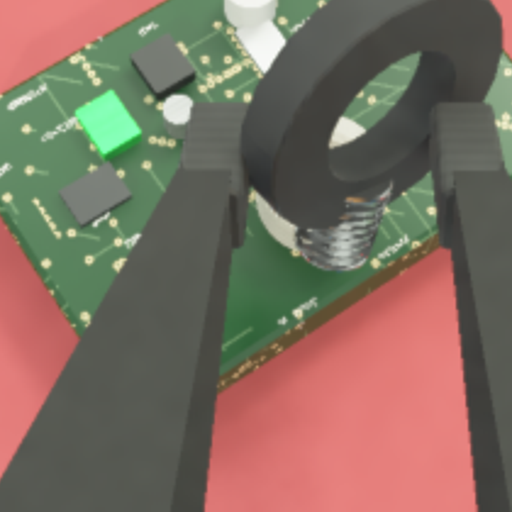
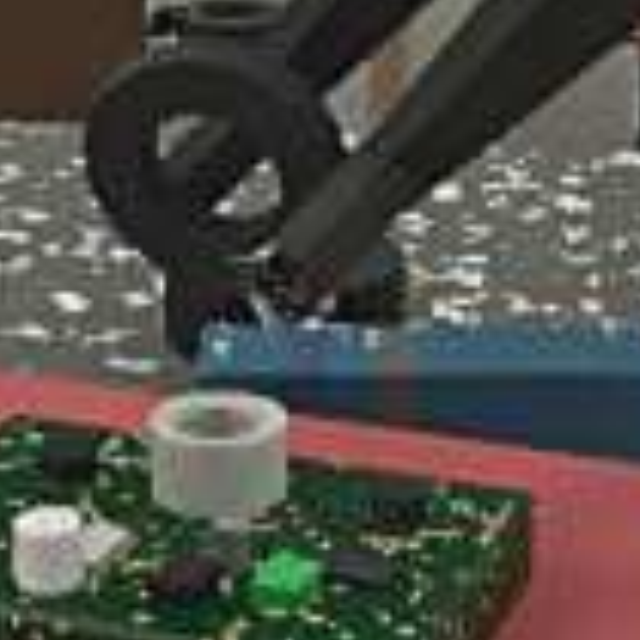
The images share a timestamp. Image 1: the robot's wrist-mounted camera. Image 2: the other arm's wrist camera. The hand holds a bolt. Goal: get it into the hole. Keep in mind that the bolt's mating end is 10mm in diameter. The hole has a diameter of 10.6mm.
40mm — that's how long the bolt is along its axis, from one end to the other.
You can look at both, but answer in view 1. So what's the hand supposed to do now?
Tilt the bolt's back end 5° left and 27° towards the camera, pivoting on its tip. Move the bolt 3.0 mm left and 13.1 mm away from the camera. Then guide it straight in.
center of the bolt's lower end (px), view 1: (331, 243)
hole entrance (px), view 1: (321, 172)
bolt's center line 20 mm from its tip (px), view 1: (369, 122)
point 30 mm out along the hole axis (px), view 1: (336, 77)
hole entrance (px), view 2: (218, 418)
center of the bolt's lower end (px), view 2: (303, 315)
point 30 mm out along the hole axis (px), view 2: (213, 190)
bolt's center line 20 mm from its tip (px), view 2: (229, 188)
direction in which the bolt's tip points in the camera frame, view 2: [0.43, 0.78, 0.46]
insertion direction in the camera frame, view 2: [-0.02, 0.93, 0.37]
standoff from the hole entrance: 10.7 mm
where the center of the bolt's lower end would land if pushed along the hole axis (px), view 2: (303, 393)
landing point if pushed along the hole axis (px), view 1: (326, 268)
